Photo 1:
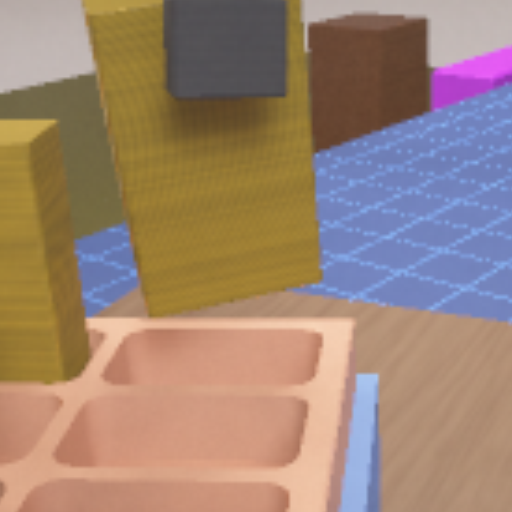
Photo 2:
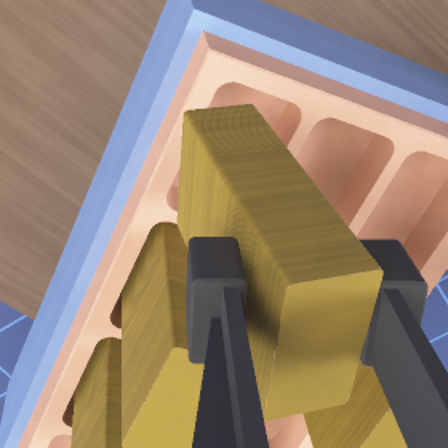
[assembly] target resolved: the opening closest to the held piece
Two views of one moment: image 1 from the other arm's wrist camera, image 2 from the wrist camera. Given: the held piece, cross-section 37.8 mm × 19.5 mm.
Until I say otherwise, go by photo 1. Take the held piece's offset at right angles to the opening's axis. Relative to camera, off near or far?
Far
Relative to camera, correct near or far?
Near
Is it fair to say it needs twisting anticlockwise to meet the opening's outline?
No
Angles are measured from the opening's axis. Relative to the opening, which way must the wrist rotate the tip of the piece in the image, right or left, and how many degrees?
Left, 2.9 degrees
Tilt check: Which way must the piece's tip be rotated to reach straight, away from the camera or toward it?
The tip must be rotated 12.4° toward the camera.
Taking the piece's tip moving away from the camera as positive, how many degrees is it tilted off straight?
12.4°
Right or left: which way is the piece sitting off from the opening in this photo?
right
